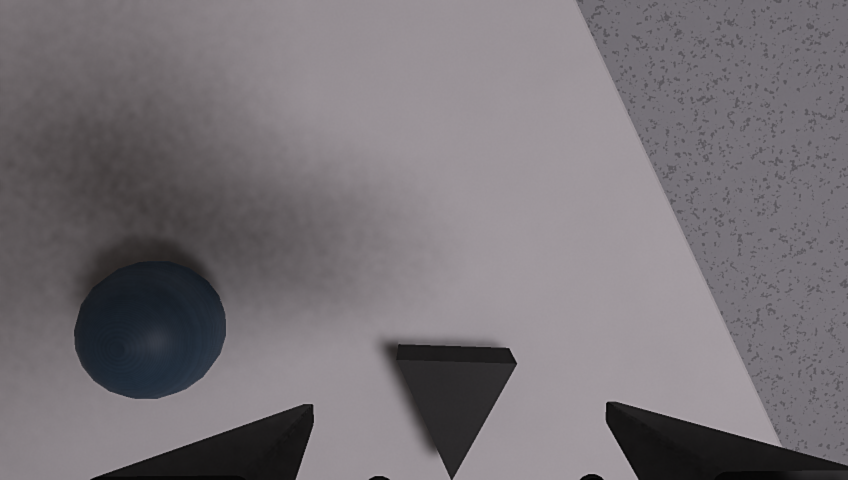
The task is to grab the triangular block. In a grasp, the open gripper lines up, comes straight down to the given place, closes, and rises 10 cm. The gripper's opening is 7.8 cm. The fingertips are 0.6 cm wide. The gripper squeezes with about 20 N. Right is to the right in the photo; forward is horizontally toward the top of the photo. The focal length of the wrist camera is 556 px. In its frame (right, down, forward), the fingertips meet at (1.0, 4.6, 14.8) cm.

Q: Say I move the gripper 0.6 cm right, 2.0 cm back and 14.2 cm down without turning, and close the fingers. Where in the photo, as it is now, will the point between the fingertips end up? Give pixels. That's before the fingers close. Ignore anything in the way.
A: (452, 335)

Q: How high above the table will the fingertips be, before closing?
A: 0.9 cm

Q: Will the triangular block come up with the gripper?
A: No.

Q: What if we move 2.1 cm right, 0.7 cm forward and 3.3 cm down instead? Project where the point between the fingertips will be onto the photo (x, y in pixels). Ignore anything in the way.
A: (517, 349)

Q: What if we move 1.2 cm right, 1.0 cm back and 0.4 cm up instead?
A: (507, 456)

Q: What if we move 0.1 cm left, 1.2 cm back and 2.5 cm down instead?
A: (451, 415)

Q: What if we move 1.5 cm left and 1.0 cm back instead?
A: (402, 450)
